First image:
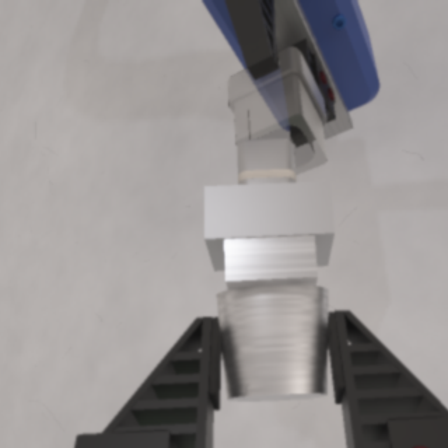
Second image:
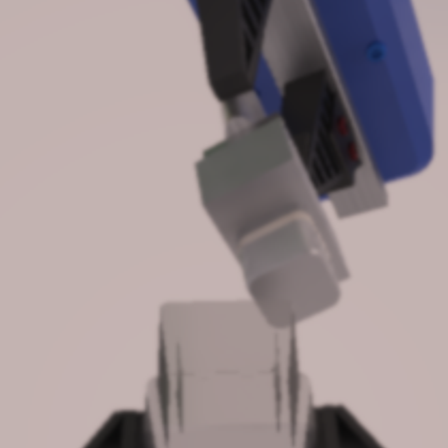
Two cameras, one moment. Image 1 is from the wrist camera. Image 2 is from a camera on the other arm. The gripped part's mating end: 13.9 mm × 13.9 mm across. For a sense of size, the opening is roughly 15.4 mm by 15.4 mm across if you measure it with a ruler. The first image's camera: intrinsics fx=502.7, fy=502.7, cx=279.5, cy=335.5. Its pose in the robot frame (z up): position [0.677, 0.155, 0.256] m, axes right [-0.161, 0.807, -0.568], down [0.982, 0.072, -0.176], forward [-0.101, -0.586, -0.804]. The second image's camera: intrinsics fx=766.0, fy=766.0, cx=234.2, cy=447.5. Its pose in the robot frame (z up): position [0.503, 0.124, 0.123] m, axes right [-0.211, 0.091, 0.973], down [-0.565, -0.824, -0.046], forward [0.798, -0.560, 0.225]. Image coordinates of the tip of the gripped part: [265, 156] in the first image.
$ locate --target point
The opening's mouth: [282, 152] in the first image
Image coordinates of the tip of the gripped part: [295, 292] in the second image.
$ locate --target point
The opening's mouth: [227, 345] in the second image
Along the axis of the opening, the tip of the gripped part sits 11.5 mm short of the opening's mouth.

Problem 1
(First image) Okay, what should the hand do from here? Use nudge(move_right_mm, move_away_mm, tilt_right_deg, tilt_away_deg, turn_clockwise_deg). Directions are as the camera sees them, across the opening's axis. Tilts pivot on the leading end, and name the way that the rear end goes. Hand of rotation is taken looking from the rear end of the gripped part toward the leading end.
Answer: nudge(4.6, 10.8, 2, -8, -25)
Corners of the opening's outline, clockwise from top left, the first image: [245, 144], [296, 122], [318, 160], [270, 179]
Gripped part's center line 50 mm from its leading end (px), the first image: [274, 345]
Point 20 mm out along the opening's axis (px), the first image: [288, 209]
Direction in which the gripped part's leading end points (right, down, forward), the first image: [-0.05, -0.95, 0.29]
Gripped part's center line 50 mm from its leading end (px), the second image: [251, 138]
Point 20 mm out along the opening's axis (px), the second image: [225, 259]
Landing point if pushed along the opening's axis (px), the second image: [300, 343]
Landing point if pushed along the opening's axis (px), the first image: [263, 123]

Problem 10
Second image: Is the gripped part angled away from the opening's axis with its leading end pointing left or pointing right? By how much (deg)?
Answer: Right, 7°

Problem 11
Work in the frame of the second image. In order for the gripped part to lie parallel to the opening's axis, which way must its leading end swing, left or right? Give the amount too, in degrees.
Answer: Left, 7°
